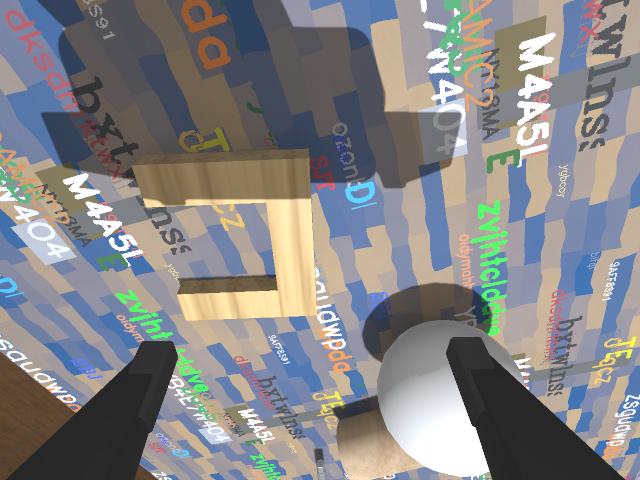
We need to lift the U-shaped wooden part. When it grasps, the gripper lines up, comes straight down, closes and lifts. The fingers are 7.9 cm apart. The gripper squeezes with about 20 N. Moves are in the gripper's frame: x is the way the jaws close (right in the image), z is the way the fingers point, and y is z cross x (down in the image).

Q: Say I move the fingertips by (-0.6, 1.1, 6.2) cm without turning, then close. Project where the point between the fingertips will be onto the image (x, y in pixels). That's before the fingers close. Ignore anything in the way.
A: (298, 250)

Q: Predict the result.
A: The fingers miss it, and close on air.

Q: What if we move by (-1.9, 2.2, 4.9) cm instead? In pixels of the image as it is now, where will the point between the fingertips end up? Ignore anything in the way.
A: (269, 288)

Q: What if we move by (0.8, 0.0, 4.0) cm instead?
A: (332, 261)

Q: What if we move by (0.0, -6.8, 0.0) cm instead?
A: (311, 110)

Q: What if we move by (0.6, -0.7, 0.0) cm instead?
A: (333, 331)
